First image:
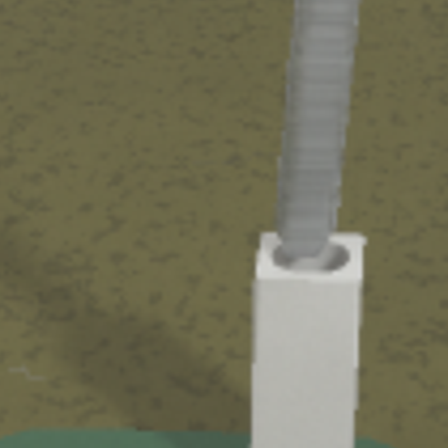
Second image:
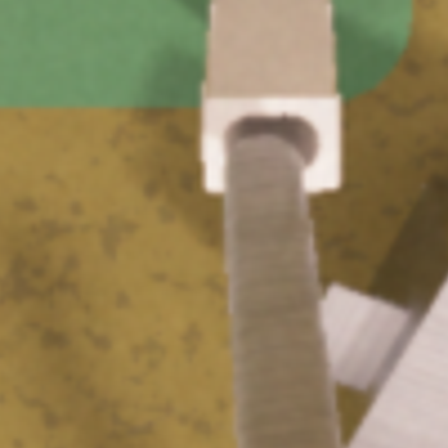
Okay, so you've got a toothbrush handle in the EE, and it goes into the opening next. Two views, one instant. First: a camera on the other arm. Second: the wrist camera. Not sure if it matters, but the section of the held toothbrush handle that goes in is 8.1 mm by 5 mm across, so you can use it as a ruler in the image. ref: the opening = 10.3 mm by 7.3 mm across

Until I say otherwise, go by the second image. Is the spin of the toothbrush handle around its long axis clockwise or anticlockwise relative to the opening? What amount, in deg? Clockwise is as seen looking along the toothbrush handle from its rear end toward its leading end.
8 degrees anticlockwise
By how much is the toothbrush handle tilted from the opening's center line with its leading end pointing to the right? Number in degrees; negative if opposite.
-3
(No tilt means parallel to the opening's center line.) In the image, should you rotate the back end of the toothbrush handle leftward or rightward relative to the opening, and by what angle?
Leftward, 3°
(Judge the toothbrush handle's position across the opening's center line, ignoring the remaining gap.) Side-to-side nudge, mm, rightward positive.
1.1 mm
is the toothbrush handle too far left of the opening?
yes
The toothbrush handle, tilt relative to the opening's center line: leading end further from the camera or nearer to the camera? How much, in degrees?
0 degrees
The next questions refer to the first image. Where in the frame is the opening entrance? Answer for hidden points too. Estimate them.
(310,256)
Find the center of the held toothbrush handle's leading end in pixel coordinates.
(302,251)
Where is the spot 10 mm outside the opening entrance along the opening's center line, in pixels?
(313,190)
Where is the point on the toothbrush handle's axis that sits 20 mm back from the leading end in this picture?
(315,118)
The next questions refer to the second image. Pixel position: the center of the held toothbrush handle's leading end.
(260,148)
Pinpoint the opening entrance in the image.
(271,144)
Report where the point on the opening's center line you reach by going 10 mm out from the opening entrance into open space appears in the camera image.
(270,193)
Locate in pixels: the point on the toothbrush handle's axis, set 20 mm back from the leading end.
(270,251)
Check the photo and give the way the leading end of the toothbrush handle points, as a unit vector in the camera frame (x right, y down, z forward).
[-0.07, -0.39, 0.92]
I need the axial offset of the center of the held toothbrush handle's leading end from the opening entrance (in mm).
0.7
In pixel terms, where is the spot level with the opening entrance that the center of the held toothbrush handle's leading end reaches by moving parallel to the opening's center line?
(260,145)
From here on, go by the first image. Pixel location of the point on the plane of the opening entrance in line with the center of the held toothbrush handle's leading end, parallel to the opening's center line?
(302,256)
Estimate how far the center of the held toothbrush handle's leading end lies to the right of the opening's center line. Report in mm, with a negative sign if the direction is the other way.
-1.1
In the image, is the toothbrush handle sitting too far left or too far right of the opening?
Left
